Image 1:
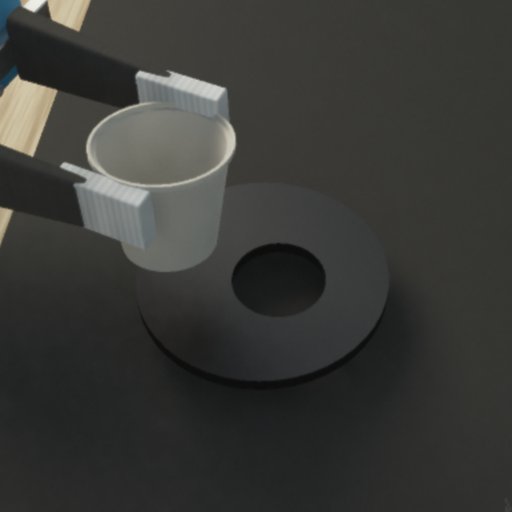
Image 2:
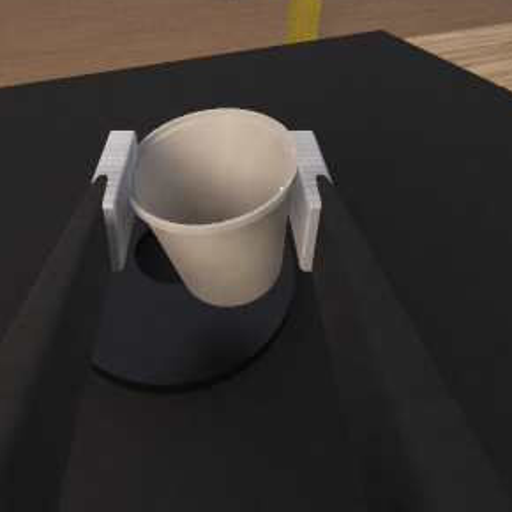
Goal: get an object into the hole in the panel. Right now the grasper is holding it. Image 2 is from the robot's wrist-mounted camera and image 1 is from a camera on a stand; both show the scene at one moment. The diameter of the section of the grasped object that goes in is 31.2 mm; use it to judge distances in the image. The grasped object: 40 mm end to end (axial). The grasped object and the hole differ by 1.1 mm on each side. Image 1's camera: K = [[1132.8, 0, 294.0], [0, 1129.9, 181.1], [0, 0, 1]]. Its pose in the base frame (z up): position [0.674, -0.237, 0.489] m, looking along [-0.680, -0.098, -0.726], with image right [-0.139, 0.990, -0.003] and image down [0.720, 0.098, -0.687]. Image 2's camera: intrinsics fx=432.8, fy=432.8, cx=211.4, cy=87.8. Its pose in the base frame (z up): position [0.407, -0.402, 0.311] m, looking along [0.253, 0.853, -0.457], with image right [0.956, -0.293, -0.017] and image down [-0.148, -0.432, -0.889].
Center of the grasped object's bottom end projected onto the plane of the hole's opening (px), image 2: [230, 317]
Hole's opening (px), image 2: [176, 248]
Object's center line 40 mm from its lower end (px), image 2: [209, 158]

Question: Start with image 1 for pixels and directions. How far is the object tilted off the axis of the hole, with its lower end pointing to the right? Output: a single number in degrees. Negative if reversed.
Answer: -1

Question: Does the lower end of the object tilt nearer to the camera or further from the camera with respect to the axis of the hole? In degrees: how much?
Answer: Nearer, 9 degrees

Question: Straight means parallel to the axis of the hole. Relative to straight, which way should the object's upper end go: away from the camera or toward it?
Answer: Its upper end should go toward the camera.
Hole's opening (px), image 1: [278, 279]
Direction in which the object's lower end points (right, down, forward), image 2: [0.16, 0.85, 0.51]
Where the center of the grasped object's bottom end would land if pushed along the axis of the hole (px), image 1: [176, 292]
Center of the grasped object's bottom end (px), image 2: [230, 258]
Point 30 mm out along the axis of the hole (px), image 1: [277, 222]
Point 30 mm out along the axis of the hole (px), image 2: [172, 189]

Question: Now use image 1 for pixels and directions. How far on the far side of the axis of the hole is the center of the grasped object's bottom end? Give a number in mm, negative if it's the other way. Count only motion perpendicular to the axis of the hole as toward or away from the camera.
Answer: -2.3

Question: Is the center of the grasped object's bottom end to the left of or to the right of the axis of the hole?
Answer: Left

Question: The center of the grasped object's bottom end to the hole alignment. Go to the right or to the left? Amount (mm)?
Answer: Right, 36.0 mm
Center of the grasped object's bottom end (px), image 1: [169, 240]
